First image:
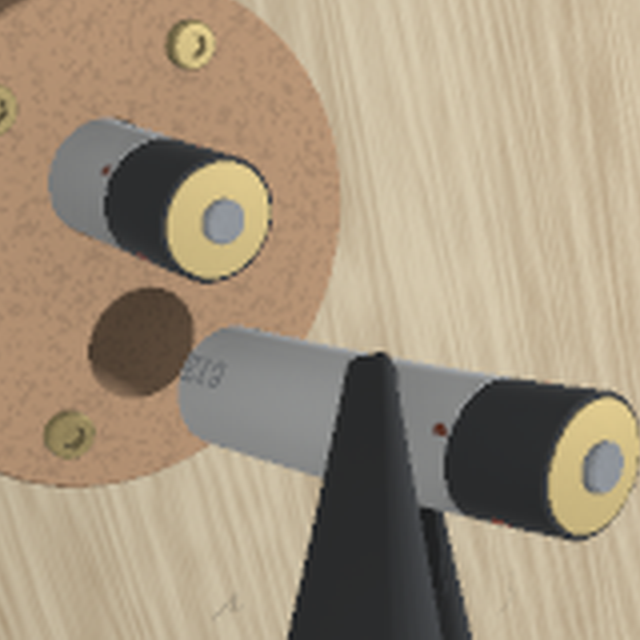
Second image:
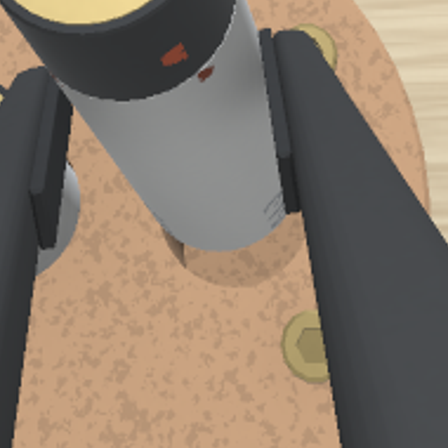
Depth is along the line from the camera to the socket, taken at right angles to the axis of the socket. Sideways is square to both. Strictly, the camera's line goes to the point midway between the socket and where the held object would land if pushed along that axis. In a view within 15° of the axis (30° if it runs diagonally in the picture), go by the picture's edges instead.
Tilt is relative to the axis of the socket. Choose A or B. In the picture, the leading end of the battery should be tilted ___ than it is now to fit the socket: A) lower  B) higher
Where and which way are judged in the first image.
B
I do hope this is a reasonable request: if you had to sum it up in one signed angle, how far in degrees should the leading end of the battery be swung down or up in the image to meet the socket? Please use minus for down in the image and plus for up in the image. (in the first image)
+7°
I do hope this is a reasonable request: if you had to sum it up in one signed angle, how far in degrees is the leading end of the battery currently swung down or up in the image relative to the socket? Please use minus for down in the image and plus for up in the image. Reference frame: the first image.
-7°
